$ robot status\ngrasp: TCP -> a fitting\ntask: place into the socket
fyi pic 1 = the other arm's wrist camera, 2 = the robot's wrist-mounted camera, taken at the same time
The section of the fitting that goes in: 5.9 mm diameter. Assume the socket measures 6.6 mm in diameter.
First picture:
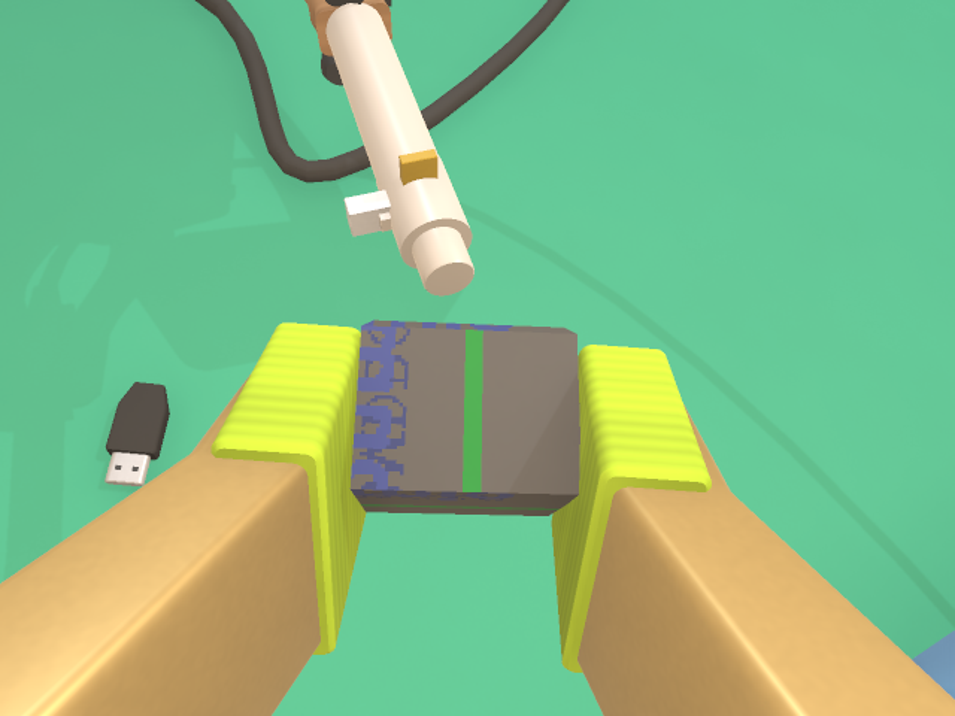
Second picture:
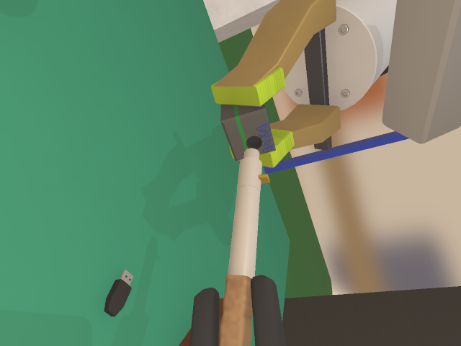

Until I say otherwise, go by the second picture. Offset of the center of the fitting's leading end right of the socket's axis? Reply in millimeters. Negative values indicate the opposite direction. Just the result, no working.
-1.4

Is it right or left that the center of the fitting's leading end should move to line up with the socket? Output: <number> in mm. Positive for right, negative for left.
+1.4

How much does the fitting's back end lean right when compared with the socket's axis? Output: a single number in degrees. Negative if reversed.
-11

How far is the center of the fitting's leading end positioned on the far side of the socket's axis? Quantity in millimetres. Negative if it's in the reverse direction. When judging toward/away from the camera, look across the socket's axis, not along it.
-1.1

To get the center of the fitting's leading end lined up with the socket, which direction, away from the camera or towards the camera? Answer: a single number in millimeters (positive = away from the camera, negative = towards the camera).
+1.1

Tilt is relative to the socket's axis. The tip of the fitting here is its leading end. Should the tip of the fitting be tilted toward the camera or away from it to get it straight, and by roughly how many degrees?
Away from the camera, 20°

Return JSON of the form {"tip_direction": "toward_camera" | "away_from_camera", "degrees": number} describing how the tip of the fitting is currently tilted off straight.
{"tip_direction": "toward_camera", "degrees": 20}

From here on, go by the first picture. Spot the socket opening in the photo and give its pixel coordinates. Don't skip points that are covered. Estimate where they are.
(436, 346)

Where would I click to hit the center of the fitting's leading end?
(449, 279)

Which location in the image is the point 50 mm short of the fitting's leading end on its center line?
(349, 14)

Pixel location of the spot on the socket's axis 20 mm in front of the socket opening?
(441, 178)

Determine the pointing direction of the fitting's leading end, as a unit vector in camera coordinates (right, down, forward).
[0.31, 0.81, -0.49]

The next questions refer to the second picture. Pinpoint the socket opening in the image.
(254, 142)

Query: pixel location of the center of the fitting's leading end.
(251, 152)

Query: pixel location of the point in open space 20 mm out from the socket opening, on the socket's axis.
(259, 172)

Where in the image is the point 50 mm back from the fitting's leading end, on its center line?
(239, 292)

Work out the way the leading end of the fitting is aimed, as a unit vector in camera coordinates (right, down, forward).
[0.11, -0.85, 0.51]

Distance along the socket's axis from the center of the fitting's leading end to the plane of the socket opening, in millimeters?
8.3 mm

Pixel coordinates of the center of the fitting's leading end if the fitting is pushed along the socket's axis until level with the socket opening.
(250, 141)

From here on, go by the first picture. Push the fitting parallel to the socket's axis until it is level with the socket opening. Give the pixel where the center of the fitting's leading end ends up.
(447, 350)
